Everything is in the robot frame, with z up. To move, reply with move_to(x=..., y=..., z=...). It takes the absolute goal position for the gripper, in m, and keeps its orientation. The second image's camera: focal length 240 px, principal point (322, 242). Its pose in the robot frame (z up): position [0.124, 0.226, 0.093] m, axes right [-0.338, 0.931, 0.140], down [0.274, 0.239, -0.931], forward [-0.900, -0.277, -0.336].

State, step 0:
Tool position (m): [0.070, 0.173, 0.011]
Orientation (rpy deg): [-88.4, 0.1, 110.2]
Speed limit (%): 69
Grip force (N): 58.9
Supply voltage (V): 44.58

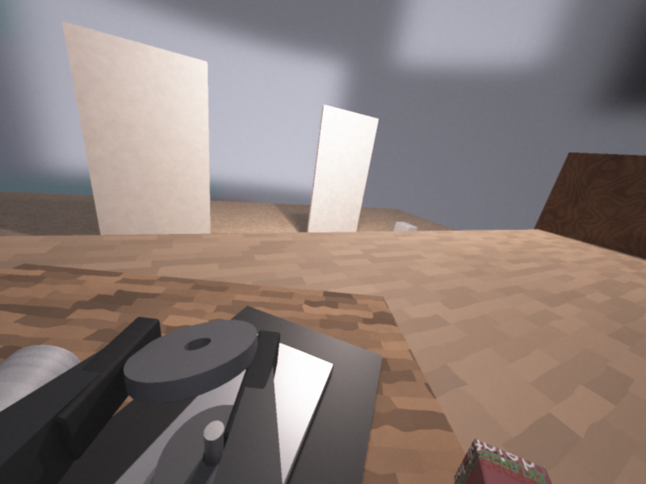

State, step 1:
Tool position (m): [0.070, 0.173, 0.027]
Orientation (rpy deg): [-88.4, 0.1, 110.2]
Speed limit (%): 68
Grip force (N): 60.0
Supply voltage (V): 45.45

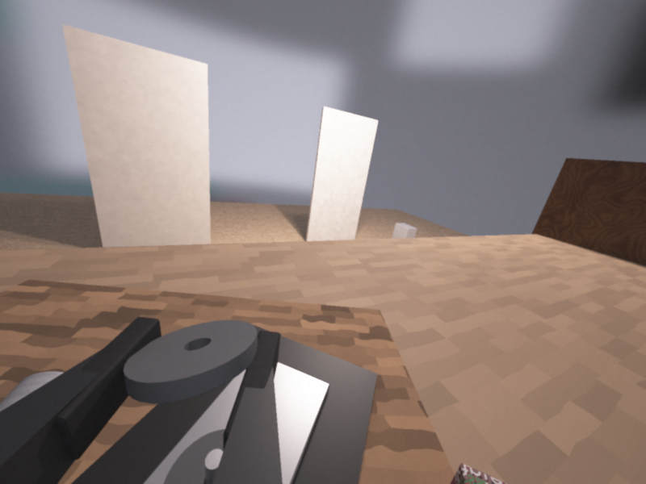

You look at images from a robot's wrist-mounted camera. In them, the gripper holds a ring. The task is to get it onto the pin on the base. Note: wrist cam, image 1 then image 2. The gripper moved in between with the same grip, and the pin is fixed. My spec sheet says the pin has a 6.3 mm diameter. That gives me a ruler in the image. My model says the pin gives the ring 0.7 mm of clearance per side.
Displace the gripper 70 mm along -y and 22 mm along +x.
move_to(x=0.092, y=0.103, z=0.027)
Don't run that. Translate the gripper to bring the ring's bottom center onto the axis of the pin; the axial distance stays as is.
move_to(x=0.071, y=0.179, z=0.027)
